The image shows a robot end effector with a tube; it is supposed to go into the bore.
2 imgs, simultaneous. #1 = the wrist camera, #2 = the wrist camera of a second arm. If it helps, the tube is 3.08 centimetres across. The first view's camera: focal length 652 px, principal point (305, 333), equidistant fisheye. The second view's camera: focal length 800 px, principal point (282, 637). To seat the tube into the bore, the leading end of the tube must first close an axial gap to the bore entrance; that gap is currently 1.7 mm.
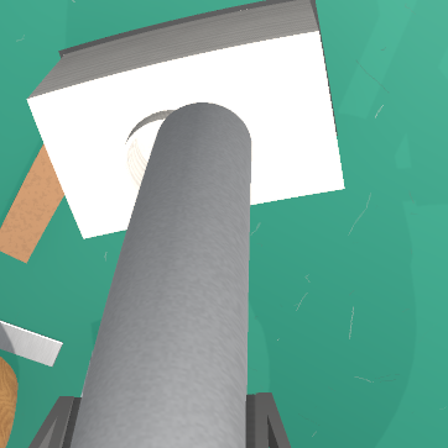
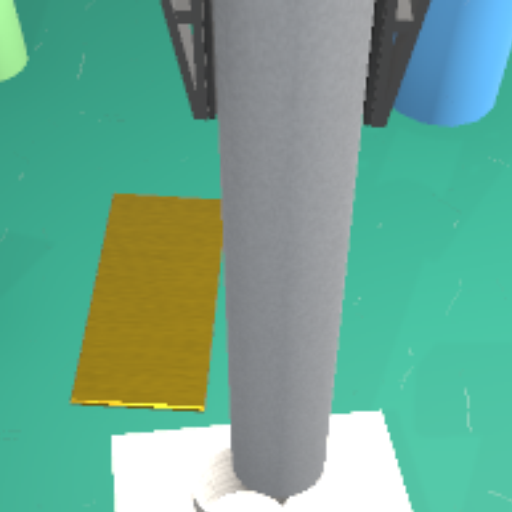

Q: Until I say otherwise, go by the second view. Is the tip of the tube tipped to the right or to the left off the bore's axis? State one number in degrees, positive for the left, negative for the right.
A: 0
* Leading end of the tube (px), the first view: (203, 146)
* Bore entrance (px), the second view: (244, 481)
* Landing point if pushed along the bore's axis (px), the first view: (203, 144)
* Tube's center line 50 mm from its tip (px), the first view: (189, 232)
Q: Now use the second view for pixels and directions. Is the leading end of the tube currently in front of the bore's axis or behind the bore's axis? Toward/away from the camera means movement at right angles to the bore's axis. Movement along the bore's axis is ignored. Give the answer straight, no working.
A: Behind
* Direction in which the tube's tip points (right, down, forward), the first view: [-0.06, -0.67, 0.74]
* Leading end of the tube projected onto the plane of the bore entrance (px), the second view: (278, 464)
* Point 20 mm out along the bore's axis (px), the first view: (165, 197)
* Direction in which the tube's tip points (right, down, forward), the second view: [-0.03, 0.50, 0.87]
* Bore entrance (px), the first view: (172, 167)
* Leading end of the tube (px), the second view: (278, 461)
